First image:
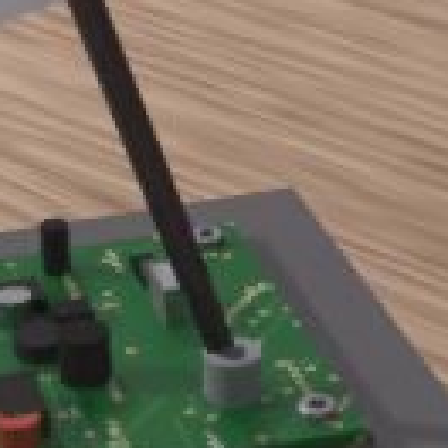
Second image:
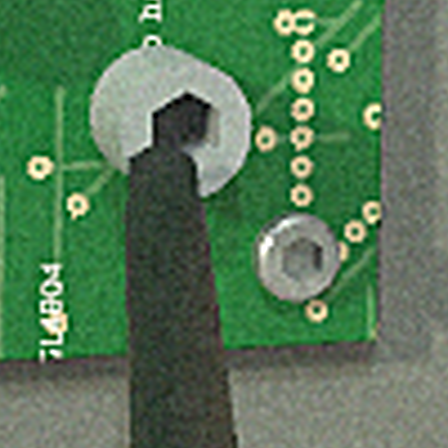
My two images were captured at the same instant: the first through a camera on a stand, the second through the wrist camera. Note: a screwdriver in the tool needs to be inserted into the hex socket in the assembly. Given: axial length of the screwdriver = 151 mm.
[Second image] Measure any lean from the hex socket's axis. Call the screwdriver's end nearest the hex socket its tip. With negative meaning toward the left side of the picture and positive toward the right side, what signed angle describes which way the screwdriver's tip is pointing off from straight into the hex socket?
+17°
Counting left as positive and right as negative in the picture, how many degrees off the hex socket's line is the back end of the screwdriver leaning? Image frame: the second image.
17°
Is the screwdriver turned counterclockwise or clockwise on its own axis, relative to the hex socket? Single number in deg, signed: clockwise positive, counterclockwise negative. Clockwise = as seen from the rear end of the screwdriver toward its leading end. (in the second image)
0
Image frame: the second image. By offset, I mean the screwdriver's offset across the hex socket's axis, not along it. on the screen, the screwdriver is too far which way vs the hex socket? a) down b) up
a
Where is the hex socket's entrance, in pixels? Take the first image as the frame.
(232, 352)
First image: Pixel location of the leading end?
(220, 346)
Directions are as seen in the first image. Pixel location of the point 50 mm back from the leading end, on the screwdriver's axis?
(92, 17)
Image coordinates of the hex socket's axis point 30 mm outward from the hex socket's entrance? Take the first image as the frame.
(224, 143)
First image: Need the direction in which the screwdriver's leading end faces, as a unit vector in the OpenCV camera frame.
[0.33, 0.83, 0.45]
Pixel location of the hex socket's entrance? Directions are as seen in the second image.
(186, 131)
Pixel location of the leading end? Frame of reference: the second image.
(161, 176)
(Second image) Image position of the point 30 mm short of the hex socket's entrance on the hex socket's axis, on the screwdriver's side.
(381, 247)
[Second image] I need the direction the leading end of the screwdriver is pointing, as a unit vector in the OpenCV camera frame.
[0.02, -0.04, 1.00]
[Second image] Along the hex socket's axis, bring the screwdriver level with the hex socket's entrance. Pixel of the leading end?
(148, 168)
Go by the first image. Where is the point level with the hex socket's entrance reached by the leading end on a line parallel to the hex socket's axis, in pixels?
(220, 362)
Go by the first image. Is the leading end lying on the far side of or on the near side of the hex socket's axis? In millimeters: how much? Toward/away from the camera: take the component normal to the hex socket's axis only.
Near side, 3 mm
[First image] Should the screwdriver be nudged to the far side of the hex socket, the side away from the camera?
Yes
